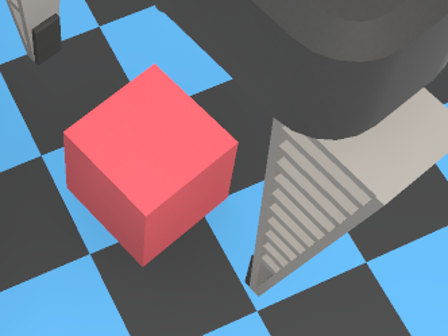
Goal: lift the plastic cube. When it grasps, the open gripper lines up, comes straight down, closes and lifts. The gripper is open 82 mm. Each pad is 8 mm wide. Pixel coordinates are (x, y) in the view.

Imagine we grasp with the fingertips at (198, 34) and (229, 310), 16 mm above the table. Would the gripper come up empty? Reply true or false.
true
